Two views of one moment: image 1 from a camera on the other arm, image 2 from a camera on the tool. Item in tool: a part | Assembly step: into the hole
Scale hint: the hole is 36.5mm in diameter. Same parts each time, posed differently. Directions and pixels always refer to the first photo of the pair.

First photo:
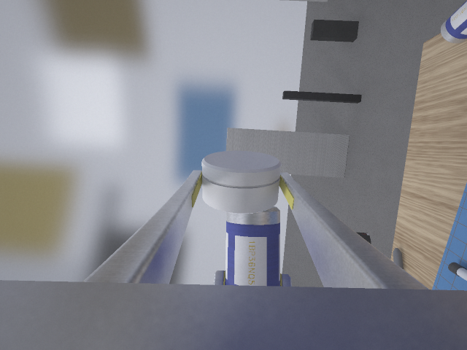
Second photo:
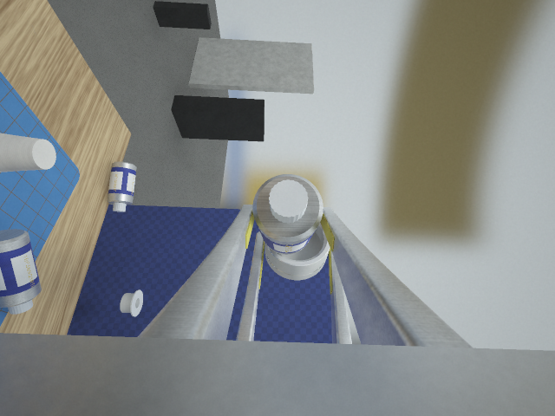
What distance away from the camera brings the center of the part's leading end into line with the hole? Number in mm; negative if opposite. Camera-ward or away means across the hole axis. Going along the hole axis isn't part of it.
0
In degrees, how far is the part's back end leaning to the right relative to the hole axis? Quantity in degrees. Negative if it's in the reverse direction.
2
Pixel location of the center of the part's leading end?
(253, 206)
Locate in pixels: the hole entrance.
(240, 196)
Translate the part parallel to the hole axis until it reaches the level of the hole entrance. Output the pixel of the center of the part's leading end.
(253, 197)
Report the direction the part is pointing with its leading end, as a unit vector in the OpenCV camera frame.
[0.02, -1.00, 0.07]

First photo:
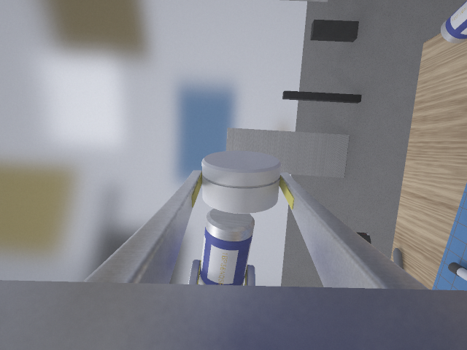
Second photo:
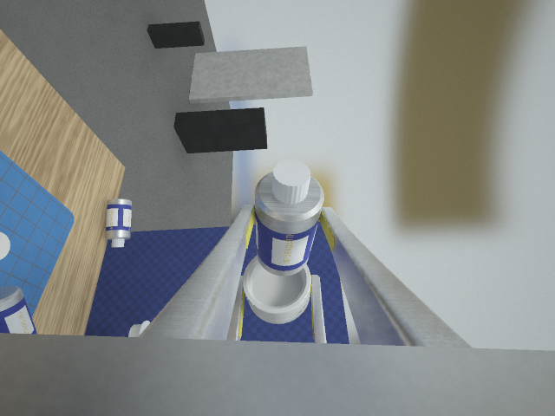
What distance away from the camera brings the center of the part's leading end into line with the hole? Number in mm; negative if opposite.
-9
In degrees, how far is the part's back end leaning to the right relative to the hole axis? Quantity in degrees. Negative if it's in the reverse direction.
-6
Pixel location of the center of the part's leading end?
(231, 215)
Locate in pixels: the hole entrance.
(240, 196)
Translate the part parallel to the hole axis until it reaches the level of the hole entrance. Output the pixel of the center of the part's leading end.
(231, 190)
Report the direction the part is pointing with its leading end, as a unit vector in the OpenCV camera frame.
[0.14, -0.94, -0.31]

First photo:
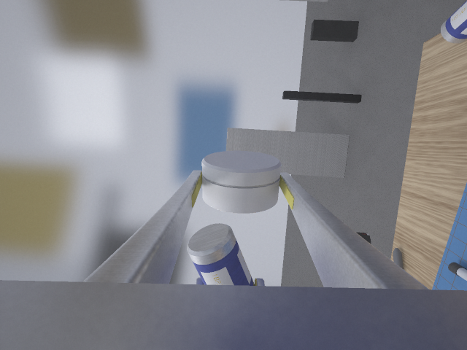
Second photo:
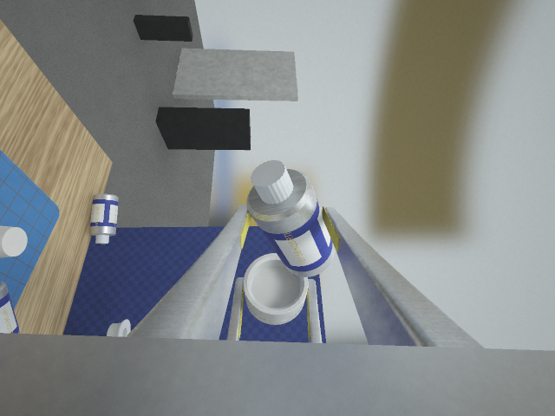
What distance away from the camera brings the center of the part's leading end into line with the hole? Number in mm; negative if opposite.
-5
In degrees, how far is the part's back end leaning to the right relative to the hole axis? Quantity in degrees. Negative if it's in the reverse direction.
21
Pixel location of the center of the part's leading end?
(208, 236)
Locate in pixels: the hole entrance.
(240, 196)
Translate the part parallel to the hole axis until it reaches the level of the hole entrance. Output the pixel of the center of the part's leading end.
(208, 192)
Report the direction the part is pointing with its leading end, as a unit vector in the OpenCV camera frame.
[-0.33, -0.89, -0.33]

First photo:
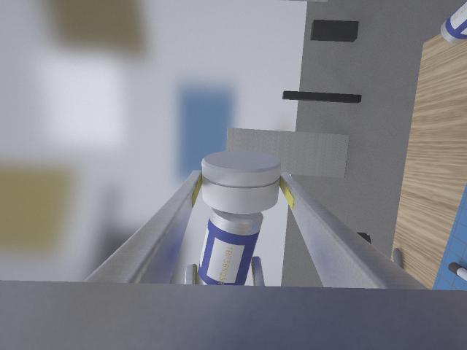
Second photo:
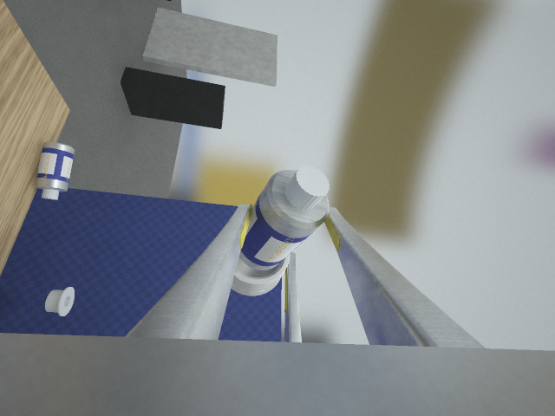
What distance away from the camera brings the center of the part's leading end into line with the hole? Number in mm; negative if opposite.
1
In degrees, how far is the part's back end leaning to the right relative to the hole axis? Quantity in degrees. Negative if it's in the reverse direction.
-11
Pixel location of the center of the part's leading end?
(238, 207)
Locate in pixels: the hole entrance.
(240, 196)
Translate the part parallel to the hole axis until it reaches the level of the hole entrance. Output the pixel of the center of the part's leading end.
(238, 197)
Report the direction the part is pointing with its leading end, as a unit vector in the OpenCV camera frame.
[0.22, -0.94, -0.27]

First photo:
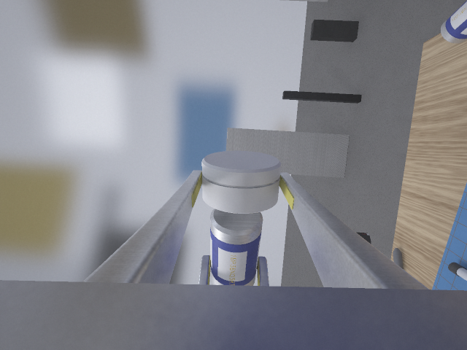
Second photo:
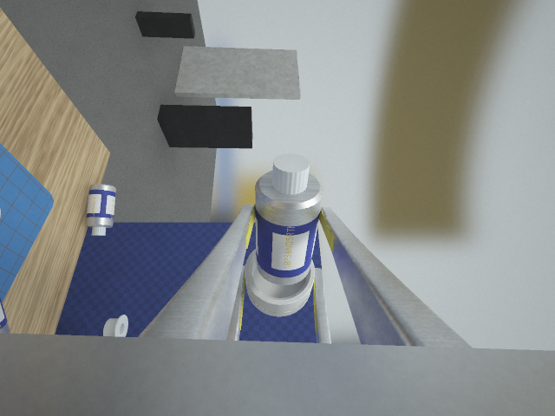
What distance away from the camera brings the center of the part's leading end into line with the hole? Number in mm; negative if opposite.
2
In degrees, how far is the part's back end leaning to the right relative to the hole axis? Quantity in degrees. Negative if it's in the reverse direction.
-1
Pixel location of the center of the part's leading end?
(236, 214)
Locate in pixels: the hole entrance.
(240, 196)
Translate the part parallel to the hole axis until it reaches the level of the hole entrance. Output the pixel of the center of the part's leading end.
(237, 197)
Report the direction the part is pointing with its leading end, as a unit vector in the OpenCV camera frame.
[0.04, -0.87, -0.50]
